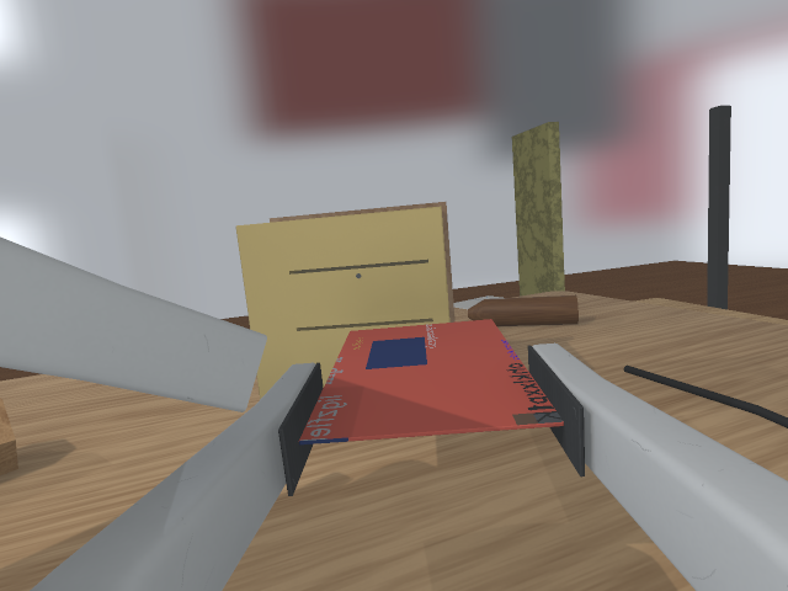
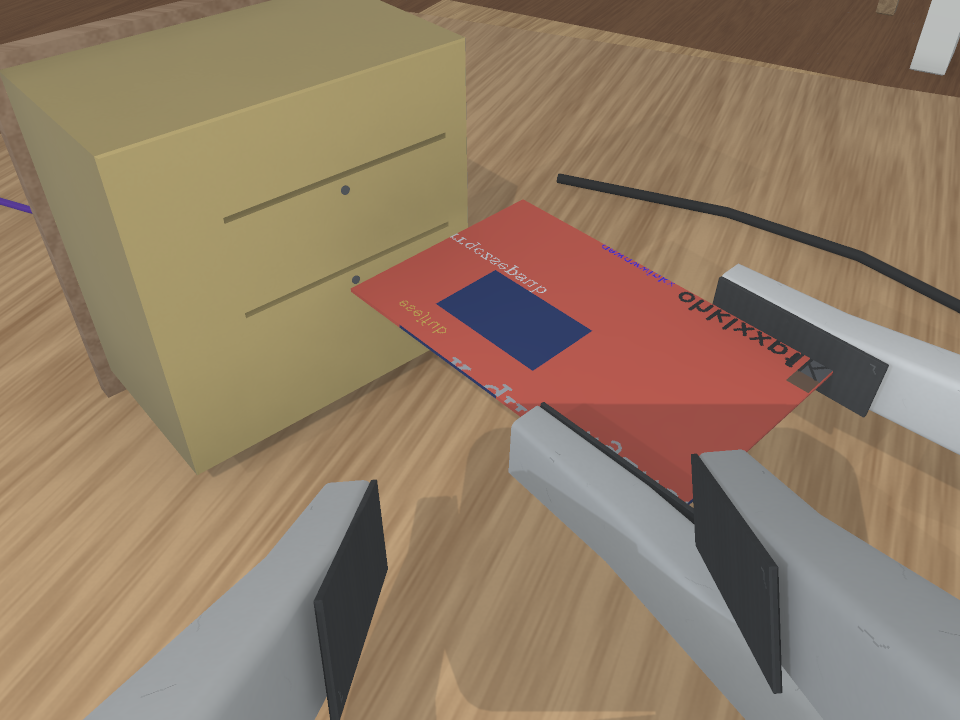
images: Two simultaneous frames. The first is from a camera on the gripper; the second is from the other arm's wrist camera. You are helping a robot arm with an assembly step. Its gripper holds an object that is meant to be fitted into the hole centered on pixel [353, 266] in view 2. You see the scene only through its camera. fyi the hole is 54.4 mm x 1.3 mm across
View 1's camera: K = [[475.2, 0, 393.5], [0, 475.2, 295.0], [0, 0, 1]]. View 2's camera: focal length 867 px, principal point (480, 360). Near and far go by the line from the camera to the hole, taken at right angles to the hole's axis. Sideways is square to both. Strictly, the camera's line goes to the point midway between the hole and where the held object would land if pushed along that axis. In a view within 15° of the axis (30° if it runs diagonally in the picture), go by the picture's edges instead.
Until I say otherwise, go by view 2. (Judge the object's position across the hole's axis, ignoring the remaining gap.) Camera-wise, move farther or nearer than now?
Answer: Nearer
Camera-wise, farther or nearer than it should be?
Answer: Farther
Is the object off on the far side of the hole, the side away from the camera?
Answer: Yes
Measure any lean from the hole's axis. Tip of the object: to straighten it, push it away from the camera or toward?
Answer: Away
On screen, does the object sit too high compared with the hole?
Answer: Yes
